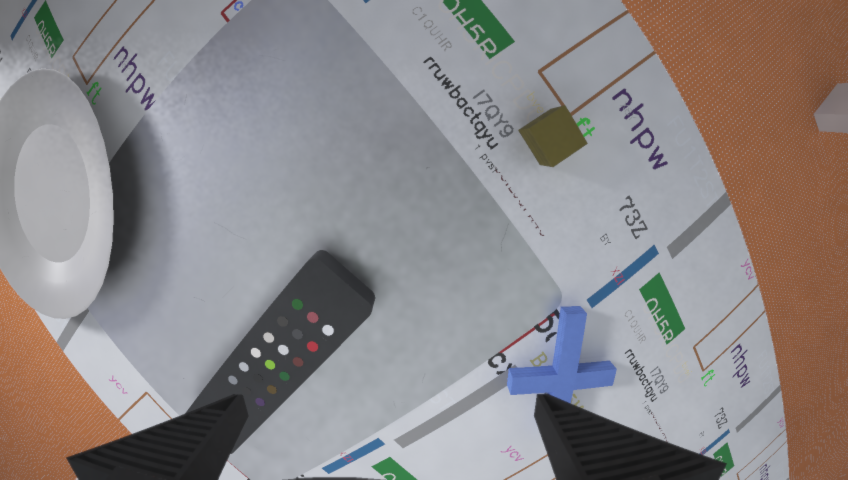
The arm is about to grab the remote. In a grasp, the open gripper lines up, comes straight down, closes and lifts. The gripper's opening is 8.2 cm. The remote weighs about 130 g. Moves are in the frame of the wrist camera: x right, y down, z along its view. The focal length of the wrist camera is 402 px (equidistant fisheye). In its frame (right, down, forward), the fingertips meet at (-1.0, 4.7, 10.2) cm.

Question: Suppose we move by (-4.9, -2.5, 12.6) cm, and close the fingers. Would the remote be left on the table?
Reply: Yes

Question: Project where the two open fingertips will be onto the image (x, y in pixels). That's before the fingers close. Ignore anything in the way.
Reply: (258, 277) and (392, 276)

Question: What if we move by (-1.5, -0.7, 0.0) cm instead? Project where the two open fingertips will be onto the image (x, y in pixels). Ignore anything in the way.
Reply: (200, 378) and (484, 385)

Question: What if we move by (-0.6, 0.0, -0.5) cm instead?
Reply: (221, 409) and (518, 413)

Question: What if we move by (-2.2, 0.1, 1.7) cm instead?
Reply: (209, 383) and (452, 391)

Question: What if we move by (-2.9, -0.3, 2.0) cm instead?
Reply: (196, 365) and (430, 373)
